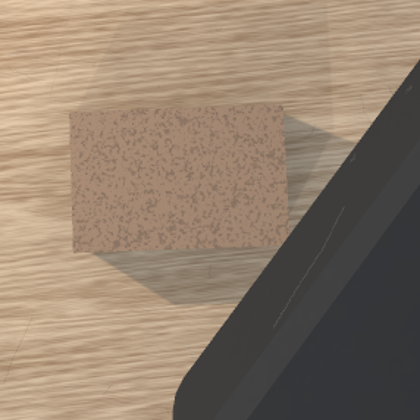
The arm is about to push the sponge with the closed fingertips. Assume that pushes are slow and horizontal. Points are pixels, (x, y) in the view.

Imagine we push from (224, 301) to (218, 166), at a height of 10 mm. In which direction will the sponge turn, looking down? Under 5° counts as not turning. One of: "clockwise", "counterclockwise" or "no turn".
counterclockwise
